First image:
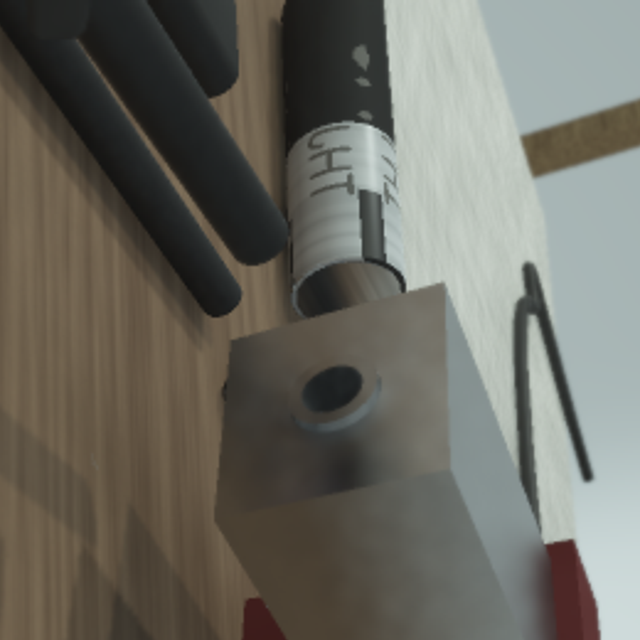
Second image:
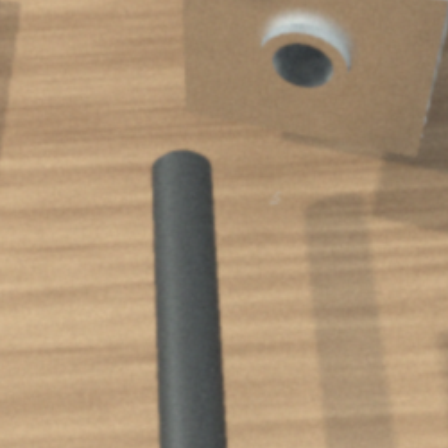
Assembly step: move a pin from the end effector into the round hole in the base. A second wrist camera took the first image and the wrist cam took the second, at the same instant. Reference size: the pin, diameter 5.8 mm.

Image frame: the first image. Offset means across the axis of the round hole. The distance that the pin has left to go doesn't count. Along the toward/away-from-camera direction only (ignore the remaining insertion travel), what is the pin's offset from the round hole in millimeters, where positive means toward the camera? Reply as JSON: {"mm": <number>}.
{"mm": -9.3}
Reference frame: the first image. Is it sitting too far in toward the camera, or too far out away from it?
Too far out away from it
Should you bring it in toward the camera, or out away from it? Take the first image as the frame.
In toward the camera
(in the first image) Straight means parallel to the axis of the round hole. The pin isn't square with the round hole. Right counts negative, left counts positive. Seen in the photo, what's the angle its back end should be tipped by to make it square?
-5°
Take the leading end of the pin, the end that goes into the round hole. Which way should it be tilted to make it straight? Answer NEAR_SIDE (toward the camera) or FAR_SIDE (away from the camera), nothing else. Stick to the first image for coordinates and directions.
NEAR_SIDE
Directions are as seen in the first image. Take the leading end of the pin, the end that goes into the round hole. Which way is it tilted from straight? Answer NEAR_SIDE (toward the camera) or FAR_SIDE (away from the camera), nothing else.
FAR_SIDE
